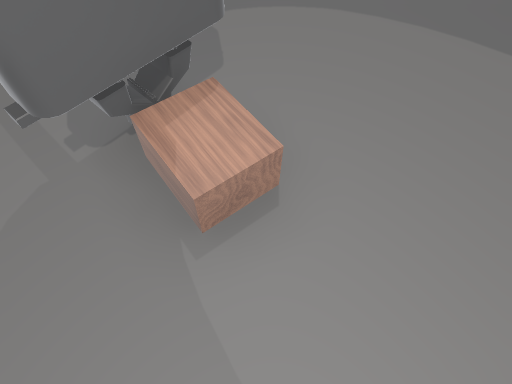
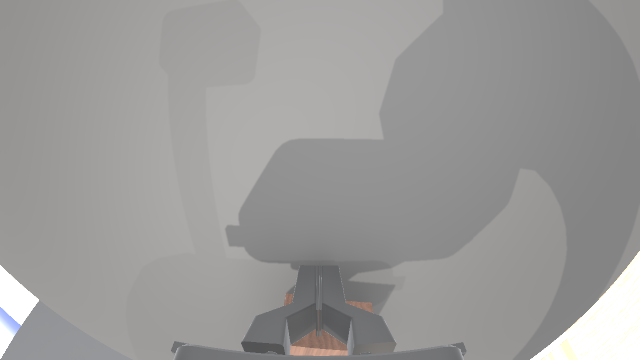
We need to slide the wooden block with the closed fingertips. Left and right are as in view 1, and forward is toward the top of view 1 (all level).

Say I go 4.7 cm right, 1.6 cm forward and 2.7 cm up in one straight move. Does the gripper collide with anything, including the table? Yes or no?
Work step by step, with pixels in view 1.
Path of the gripper's tip: [152, 121] to [225, 70]
Height above the table: 0.4 cm to 3.1 cm
After 1.6 cm, a finger hits the wooden block at [154, 96].
Answer: Yes
